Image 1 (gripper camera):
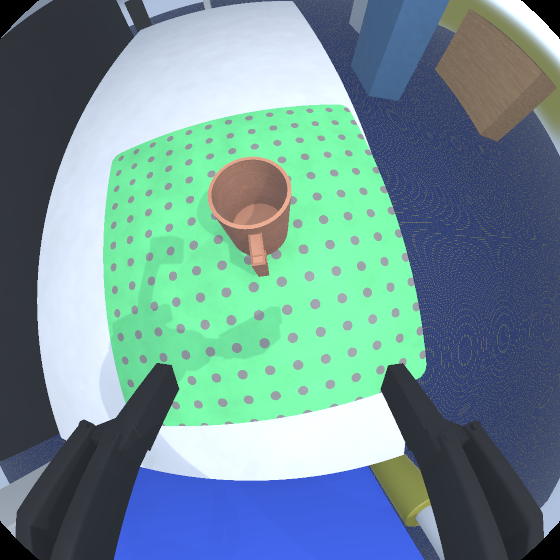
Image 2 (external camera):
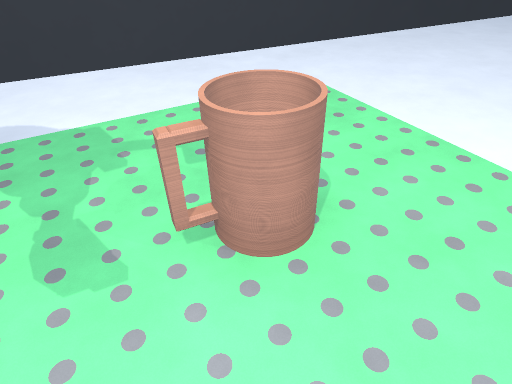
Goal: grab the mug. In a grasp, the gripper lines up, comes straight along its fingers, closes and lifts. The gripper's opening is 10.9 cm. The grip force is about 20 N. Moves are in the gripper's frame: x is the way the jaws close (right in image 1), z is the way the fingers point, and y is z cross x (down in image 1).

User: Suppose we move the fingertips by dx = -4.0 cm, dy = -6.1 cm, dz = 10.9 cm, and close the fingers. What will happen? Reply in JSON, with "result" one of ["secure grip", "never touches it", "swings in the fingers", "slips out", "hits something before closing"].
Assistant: {"result": "slips out"}
